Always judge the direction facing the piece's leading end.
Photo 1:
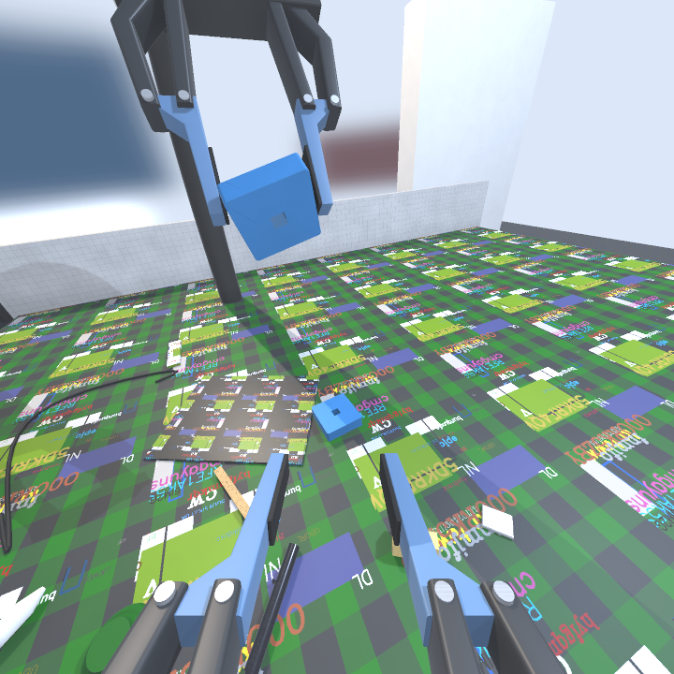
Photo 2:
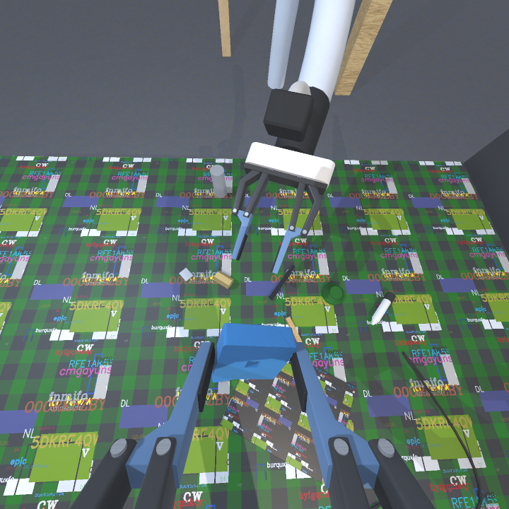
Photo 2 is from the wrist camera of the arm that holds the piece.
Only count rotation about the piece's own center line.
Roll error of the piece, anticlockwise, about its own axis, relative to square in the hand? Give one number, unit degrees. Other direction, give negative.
+16
